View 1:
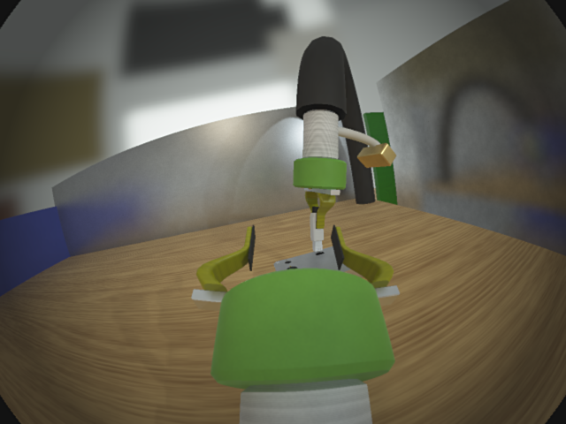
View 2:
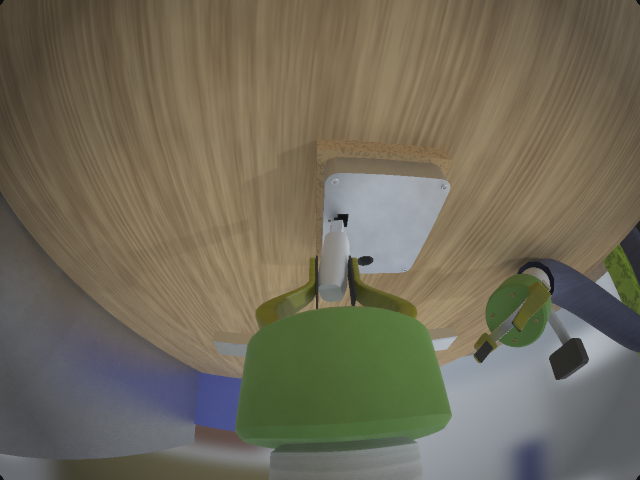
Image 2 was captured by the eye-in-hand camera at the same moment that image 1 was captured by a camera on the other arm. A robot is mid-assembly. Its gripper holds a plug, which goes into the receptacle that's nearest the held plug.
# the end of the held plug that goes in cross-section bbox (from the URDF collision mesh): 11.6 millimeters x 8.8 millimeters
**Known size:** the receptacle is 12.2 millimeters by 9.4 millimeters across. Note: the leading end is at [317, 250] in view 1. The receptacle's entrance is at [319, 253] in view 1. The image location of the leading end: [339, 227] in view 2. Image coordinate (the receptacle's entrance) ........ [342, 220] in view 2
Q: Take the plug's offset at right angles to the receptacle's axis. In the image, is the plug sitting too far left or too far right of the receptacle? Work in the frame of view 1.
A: Left
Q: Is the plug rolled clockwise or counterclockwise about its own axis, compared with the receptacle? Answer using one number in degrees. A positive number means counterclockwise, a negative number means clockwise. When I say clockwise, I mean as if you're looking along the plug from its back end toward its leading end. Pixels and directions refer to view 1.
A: 15
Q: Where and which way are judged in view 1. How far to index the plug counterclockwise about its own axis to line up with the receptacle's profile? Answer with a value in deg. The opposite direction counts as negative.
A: -15
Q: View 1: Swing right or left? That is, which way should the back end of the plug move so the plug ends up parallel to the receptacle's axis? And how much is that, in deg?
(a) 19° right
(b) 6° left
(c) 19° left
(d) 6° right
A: b
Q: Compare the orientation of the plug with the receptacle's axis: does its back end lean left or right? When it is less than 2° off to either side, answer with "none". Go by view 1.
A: right
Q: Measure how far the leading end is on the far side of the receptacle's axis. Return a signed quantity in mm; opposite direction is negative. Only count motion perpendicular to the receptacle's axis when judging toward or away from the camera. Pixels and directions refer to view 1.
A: 1.6
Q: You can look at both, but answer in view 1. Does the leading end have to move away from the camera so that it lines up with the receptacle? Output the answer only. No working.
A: no
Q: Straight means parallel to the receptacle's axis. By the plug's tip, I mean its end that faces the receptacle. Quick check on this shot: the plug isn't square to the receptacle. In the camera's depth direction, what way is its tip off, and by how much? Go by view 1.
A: Toward the camera, 11°
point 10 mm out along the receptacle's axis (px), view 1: [318, 247]
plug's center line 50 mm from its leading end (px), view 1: [316, 215]
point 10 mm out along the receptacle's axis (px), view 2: [343, 231]
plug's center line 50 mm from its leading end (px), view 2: [331, 287]
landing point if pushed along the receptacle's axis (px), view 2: [338, 222]
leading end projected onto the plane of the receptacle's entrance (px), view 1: [317, 253]
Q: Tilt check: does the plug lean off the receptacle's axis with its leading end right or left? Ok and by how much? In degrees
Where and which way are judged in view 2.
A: right, 7°
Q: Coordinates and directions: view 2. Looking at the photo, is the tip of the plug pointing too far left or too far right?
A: It's pointing too far right.
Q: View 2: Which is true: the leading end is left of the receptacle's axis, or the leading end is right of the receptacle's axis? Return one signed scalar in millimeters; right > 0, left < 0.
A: -2.5
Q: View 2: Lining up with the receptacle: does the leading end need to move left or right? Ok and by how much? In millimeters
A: right, 2.5 mm
